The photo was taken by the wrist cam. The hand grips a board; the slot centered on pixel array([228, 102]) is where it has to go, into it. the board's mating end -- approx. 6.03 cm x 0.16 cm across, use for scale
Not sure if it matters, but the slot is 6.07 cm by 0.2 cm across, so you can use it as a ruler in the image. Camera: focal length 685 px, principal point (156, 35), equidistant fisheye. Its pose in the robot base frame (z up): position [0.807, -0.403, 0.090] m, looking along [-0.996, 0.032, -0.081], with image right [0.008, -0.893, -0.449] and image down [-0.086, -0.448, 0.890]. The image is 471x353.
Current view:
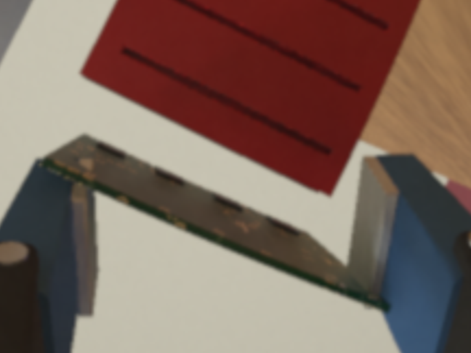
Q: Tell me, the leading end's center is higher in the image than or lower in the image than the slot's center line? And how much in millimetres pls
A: 20.6 mm lower

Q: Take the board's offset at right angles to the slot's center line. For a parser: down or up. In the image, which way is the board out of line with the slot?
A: down

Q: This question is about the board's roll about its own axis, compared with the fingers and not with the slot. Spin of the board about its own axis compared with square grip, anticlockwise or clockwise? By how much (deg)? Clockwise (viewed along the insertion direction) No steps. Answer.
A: 25 degrees clockwise

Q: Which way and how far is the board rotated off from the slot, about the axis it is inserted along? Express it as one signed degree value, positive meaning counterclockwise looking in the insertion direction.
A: +2°

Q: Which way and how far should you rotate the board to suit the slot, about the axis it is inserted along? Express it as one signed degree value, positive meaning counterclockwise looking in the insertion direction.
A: -2°

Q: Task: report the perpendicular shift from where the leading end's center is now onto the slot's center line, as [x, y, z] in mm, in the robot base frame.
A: [0.0, 1.3, -22.4]

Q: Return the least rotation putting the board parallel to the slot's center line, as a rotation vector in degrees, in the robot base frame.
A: [0, 0, 0]

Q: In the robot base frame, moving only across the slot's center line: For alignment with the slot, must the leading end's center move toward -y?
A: no
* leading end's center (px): (196, 187)
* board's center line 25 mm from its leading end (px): (204, 203)
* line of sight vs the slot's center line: 7 degrees
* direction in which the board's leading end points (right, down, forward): [-0.01, 0.09, 1.00]

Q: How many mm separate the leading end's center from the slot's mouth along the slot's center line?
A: Can't tell exactly from nearly end-on: roughly 0 to 17 mm. A look from the side would settle it.
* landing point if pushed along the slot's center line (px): (193, 182)
